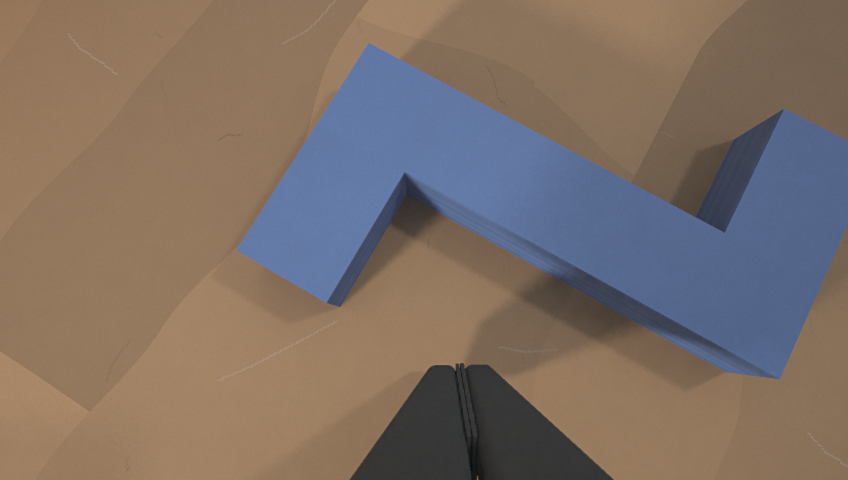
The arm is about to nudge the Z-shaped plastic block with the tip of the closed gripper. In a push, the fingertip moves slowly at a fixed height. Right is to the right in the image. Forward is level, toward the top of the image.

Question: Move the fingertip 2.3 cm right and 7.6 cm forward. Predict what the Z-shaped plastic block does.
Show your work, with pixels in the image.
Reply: The push goes from (459, 383) to (538, 107).
In the image, it goes mostly up.
The center of mass is at (552, 212). Projected to the push's height, it's at (548, 215).
The push's line passes left of the center of mass.
Pushing up, left of the center of mass, turns it clockwise.
Answer: It slides, and turns clockwise by about 20° (seen from above).
